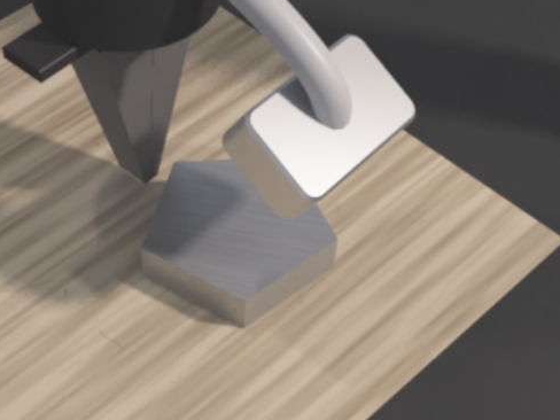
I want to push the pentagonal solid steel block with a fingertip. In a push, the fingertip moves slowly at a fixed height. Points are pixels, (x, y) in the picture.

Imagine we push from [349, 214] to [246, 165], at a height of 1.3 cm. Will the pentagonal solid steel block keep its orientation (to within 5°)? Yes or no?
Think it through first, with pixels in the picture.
In the picture, it goes mostly left.
The center of mass is at [236, 233]. Projected to the push's height, it's at [237, 227].
The push's line passes above the center of mass.
Pushing left, above the center of mass, turns it counterclockwise.
Answer: No
